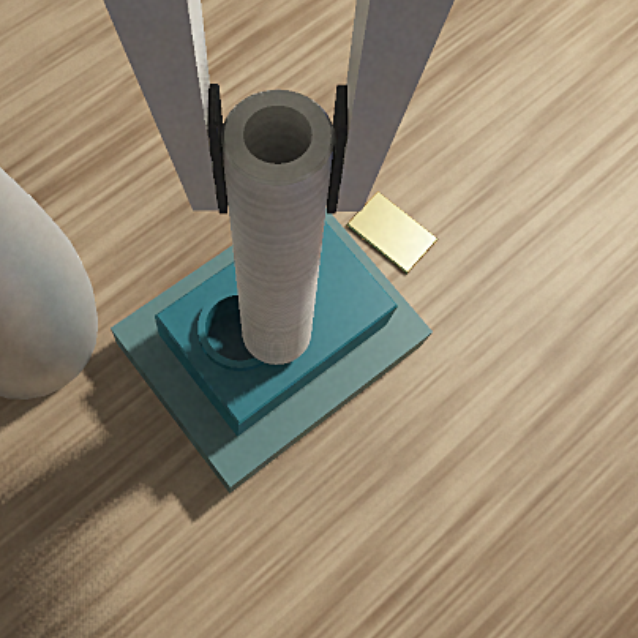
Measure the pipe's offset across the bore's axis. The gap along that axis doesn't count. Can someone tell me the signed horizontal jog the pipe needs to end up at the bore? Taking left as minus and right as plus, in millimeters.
-11.1 mm
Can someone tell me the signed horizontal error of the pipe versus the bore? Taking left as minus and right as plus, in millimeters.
+11.1 mm
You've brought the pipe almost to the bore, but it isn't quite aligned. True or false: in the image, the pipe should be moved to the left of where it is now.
True
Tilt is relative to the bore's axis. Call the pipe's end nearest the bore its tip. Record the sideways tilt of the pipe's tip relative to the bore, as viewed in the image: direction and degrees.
Right, 4.3°
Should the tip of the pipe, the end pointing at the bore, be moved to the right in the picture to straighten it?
No
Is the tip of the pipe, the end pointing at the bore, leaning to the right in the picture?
Yes
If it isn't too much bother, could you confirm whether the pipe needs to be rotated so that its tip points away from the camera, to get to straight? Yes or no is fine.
Yes
